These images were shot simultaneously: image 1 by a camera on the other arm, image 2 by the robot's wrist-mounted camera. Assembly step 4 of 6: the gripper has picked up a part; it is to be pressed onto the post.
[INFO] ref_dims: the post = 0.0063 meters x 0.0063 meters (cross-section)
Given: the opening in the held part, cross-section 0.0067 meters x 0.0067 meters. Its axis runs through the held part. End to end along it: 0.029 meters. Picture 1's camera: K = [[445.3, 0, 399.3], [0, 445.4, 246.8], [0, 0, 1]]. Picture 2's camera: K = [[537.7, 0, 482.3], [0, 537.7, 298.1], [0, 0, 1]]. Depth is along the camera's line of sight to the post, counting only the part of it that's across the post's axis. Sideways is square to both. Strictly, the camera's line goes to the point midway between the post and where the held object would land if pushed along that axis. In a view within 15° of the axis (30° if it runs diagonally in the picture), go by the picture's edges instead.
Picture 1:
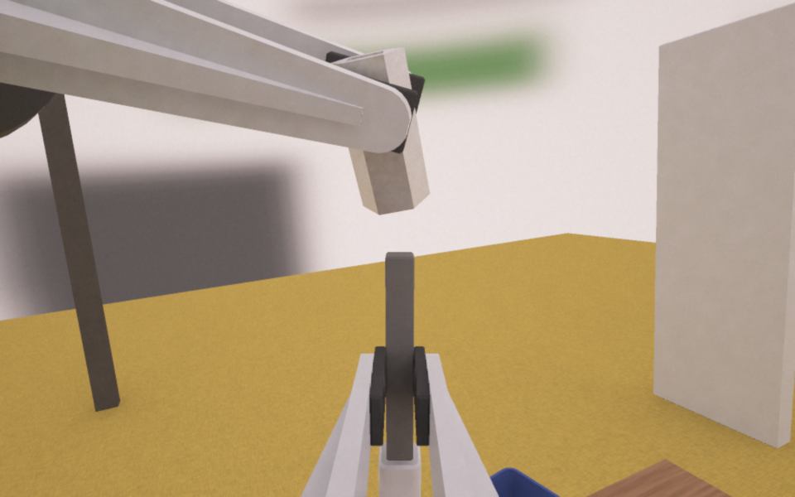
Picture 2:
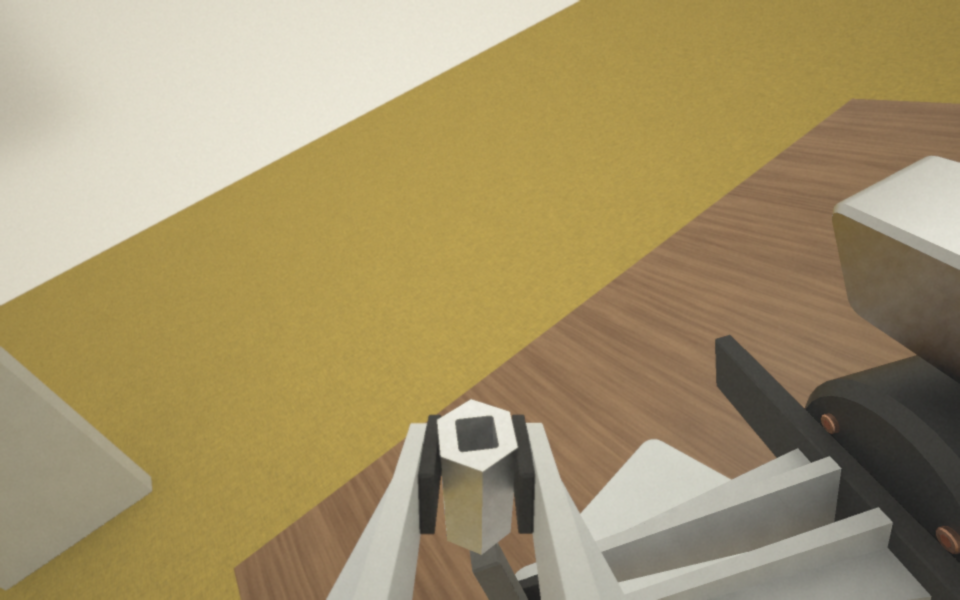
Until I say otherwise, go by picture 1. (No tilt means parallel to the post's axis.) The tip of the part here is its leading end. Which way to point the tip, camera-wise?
Toward the camera.

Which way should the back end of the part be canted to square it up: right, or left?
It should be canted right.

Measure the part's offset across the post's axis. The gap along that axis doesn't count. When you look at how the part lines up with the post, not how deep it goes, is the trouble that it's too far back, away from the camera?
No

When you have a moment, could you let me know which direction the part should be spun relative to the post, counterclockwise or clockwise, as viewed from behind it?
Counterclockwise

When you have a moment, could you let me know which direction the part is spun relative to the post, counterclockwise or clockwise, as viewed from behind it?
Clockwise

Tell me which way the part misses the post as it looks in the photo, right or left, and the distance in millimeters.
Left, 1 millimeter

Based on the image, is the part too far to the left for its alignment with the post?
Yes

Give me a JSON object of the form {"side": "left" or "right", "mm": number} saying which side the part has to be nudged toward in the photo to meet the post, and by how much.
{"side": "right", "mm": 1}
